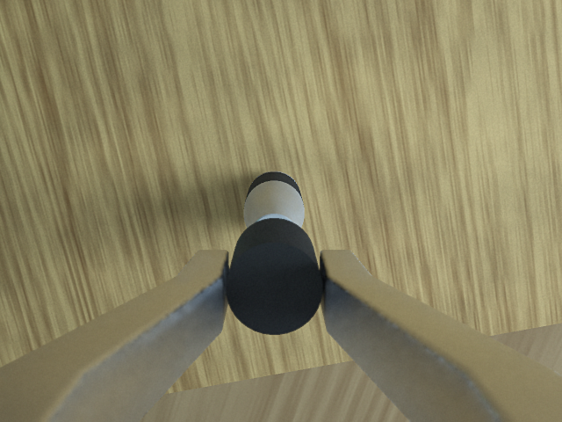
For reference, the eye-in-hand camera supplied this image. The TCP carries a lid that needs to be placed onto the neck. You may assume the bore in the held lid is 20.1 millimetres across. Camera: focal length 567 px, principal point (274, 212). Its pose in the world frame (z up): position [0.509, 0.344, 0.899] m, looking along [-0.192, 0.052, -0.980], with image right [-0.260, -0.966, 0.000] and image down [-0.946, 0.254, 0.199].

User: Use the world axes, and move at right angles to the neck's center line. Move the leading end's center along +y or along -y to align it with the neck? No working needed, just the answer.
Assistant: +y

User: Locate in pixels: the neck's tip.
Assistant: (274, 238)

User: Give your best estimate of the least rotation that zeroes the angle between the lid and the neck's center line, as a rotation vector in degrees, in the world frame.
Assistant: [0, 0, 0]

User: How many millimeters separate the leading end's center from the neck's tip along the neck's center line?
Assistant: Unclear when looking along the axis: roughly 27 to 49 mm. A look from the side would help.

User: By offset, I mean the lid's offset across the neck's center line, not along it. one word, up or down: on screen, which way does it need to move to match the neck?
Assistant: down

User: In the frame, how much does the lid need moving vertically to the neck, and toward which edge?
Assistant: 5 mm, toward the bottom edge

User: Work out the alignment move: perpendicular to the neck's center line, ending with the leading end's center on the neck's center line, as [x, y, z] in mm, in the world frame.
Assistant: [-5.1, 1.5, 0.0]

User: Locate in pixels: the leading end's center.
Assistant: (274, 257)

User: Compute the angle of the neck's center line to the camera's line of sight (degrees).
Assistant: 14

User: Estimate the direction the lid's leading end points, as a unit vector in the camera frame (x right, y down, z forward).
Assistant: [0.00, -0.20, 0.98]

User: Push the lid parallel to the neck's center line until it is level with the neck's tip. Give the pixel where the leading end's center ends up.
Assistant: (274, 224)

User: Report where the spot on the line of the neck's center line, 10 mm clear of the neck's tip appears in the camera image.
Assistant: (274, 245)
